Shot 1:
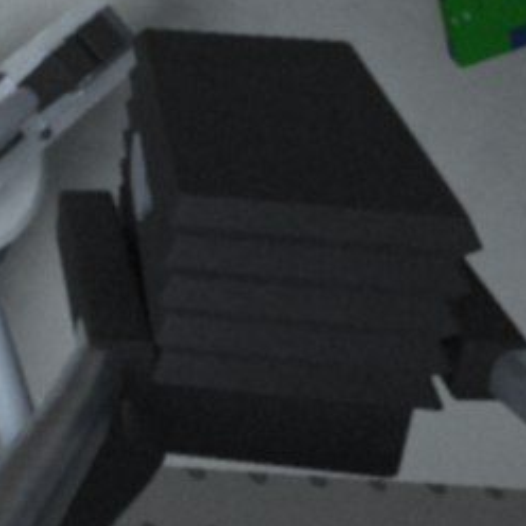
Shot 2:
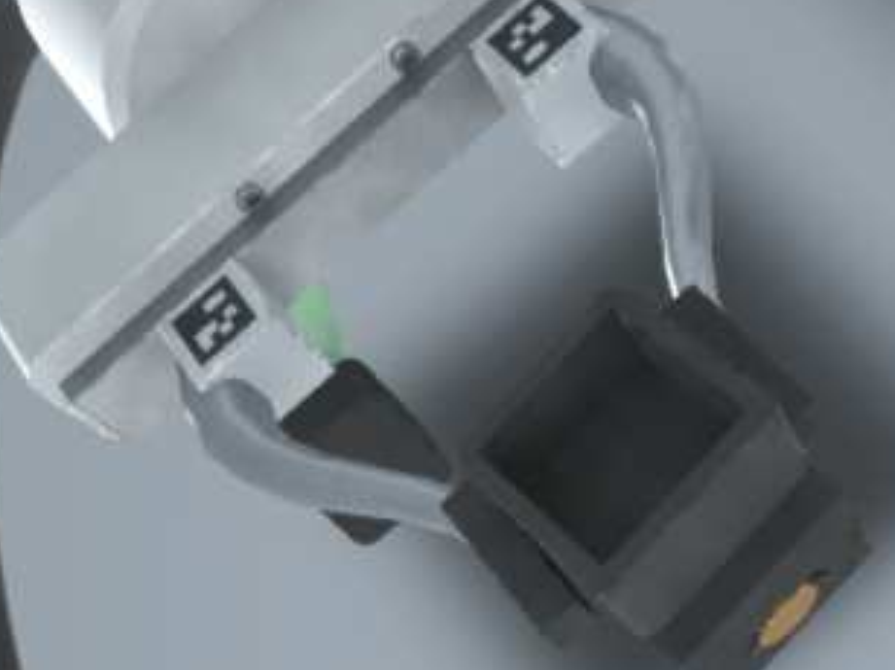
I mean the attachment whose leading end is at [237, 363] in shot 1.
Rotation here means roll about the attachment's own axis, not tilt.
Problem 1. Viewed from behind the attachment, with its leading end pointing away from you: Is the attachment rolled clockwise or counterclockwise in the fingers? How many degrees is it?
7° clockwise

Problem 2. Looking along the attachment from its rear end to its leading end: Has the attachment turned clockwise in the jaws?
Yes

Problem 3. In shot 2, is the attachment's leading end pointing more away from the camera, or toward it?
Toward
